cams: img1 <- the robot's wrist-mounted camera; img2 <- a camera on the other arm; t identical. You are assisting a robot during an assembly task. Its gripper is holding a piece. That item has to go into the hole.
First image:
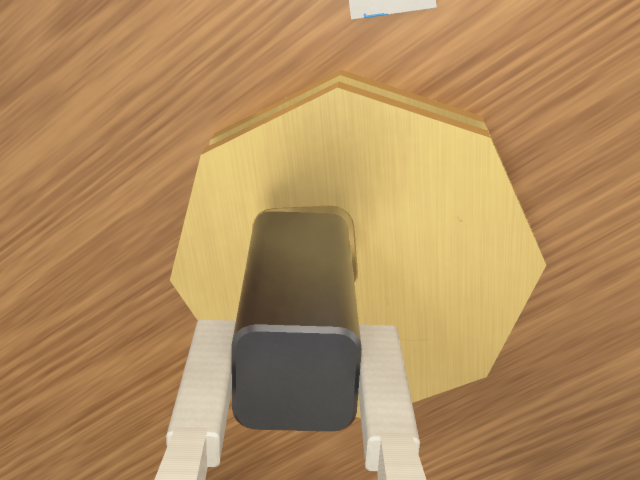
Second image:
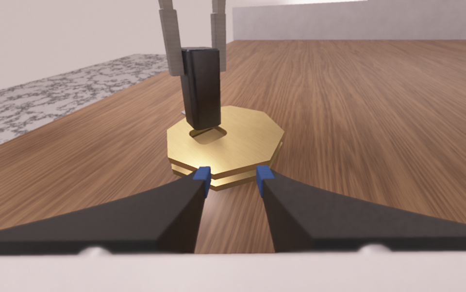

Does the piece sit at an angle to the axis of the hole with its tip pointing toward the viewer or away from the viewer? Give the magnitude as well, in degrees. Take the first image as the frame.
3 deg away
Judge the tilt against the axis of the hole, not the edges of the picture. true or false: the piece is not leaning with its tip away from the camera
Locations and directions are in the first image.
false
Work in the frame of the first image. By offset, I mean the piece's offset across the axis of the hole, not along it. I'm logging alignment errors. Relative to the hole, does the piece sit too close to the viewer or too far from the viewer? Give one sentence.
It sits too close to the viewer.
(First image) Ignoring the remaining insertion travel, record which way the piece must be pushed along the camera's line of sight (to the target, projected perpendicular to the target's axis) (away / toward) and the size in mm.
Away, 4.4 mm
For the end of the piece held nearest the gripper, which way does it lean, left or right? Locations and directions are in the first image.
right
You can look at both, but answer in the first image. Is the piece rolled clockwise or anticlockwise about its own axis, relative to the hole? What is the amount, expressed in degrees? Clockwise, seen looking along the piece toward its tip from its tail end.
8 deg clockwise
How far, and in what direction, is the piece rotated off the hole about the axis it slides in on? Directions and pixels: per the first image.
8 degrees clockwise
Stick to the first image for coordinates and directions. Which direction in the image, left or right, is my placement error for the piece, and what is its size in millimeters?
Left, 1.6 mm
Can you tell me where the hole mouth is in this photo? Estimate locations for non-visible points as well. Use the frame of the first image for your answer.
(305, 252)
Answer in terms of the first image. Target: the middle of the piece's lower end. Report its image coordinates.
(299, 254)
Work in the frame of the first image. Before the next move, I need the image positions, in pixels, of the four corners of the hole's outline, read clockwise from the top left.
(250, 210), (351, 205), (358, 293), (263, 296)
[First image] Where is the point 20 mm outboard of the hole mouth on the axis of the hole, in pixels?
(298, 286)
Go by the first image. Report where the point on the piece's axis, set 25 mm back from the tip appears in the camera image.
(298, 296)
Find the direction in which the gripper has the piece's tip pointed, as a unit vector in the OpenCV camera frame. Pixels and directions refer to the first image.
[-0.01, -0.42, 0.91]
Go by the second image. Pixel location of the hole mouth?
(207, 132)
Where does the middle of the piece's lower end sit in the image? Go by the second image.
(203, 122)
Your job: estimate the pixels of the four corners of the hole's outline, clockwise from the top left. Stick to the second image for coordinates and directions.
(186, 132), (211, 121), (229, 133), (203, 146)
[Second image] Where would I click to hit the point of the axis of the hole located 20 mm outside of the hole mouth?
(205, 114)
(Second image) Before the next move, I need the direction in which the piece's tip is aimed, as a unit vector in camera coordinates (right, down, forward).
[-0.02, 0.84, 0.54]
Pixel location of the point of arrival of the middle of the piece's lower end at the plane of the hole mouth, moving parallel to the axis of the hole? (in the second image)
(205, 131)
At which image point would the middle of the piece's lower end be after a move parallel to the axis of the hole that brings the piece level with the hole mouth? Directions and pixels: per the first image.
(303, 239)
